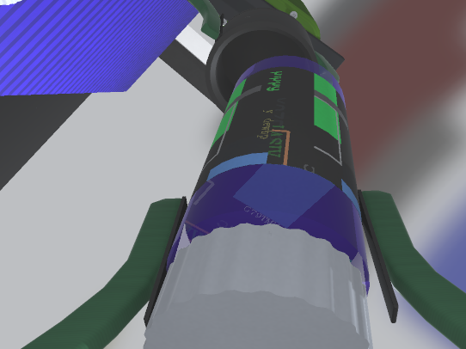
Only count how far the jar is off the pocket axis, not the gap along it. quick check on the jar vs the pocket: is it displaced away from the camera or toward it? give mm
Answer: toward the camera, 2.1 mm
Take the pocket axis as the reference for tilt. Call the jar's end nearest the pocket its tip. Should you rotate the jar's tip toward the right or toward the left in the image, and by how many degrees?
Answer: Toward the left, 6°
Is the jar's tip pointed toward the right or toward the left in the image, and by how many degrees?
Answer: Toward the right, 6°
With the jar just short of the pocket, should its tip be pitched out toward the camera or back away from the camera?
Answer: Back away from the camera
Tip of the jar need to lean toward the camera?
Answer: No
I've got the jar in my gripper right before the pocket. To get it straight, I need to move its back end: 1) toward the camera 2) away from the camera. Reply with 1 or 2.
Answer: 1
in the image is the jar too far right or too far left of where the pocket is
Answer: too far right
